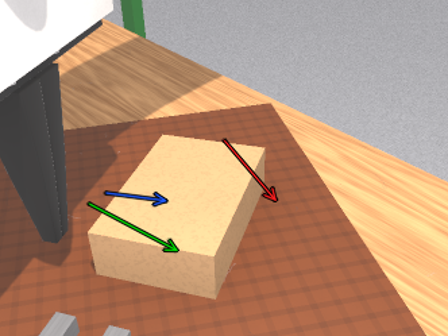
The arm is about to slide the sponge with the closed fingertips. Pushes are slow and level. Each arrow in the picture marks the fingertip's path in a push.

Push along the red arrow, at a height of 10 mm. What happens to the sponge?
It slides, and turns clockwise by about 30° (seen from above).
